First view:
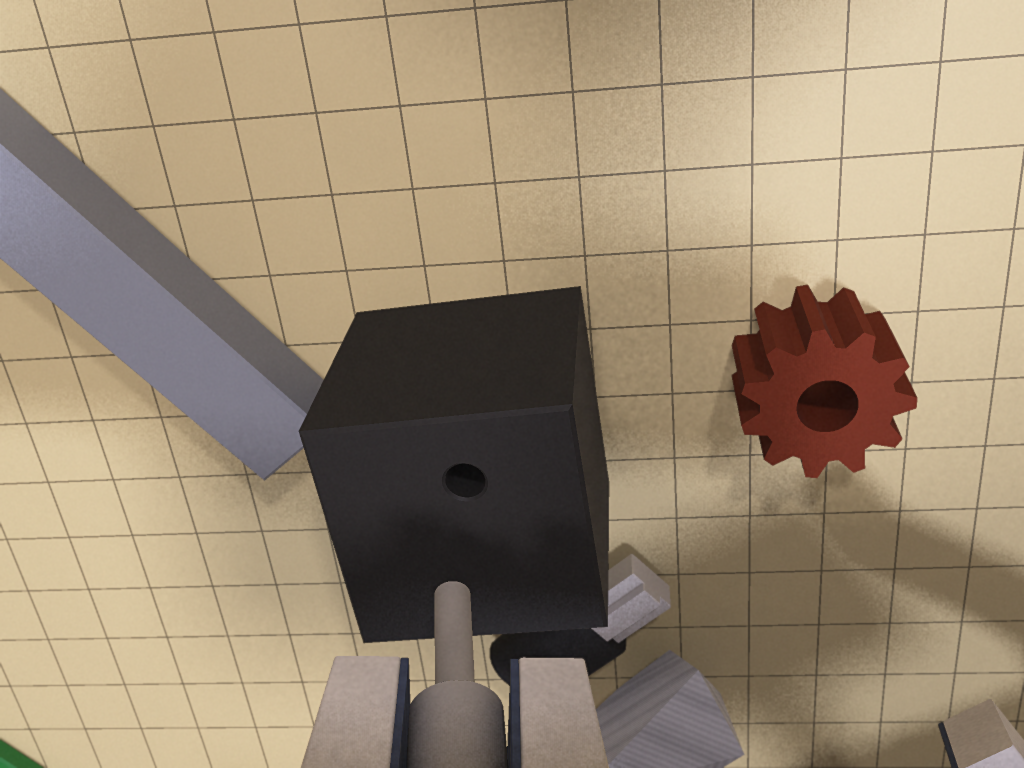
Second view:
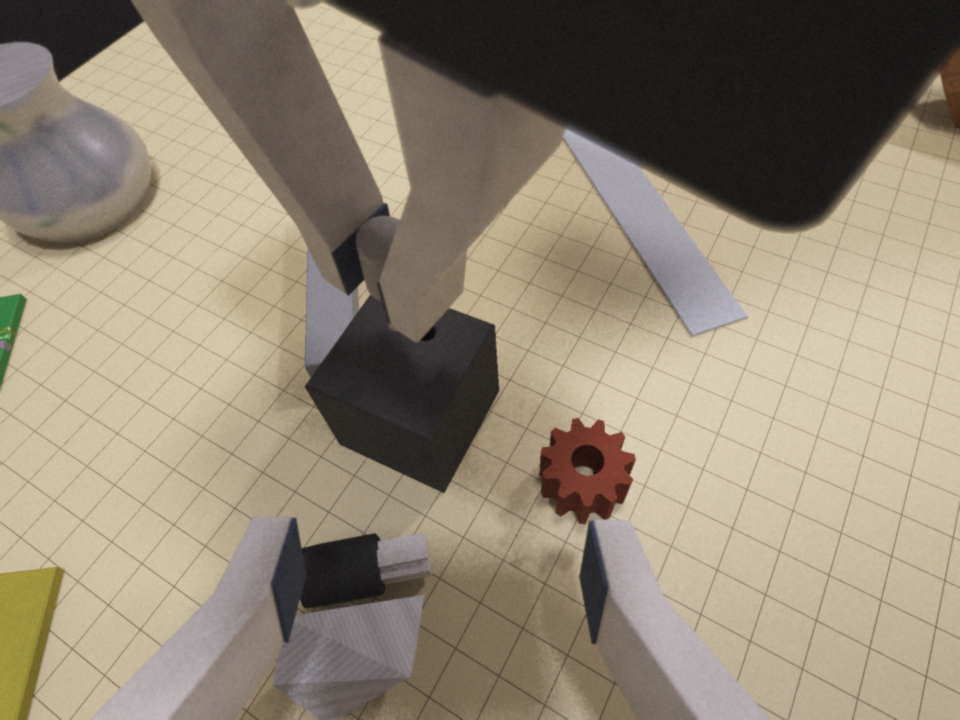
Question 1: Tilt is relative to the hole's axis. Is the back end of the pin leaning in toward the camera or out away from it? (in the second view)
toward
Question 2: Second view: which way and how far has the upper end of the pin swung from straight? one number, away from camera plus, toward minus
-8°
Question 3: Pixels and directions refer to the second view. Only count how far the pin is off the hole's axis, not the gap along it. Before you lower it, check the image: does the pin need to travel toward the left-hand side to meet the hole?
No
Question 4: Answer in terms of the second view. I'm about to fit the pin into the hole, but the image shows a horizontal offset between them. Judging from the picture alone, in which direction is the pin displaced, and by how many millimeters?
Left, 7 mm.
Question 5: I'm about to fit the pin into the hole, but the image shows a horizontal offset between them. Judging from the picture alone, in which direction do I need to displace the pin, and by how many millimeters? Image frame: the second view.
Right, 7 mm.
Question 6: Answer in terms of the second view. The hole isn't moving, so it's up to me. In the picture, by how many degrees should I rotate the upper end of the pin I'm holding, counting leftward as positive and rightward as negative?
4°
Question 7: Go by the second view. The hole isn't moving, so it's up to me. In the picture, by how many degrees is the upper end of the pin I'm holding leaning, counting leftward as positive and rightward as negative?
-4°
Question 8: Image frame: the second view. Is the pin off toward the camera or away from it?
toward
